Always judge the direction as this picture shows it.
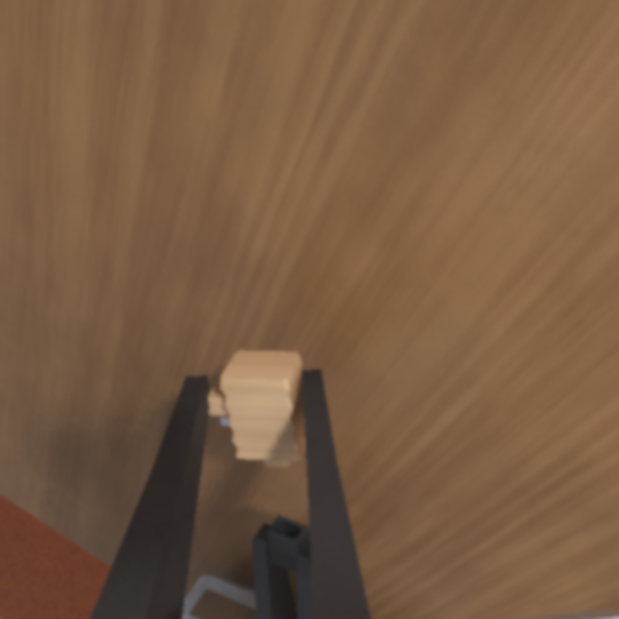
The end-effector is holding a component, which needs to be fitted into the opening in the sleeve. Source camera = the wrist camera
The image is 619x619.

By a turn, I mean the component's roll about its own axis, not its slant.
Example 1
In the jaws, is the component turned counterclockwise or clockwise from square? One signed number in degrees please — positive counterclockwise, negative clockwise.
-14
